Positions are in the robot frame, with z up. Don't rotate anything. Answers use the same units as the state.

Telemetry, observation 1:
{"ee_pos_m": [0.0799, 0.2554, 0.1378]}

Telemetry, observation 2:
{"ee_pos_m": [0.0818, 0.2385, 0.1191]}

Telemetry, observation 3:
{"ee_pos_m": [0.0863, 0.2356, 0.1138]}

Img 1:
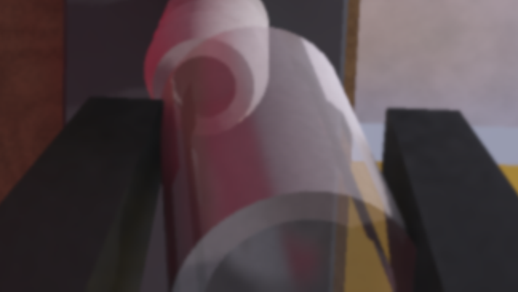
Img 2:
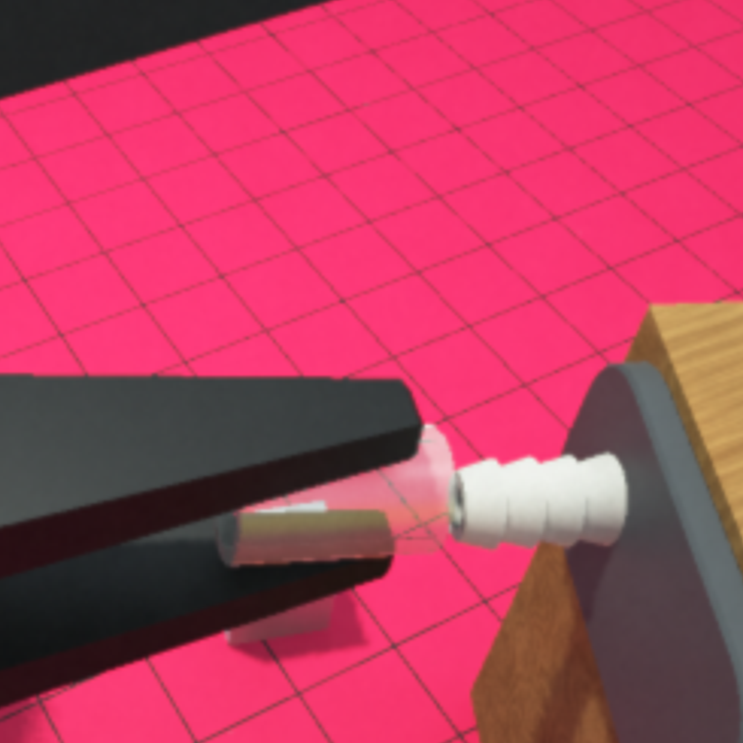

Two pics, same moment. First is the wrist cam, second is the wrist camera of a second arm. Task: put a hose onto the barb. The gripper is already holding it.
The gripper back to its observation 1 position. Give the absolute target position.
[0.0799, 0.2554, 0.1378]
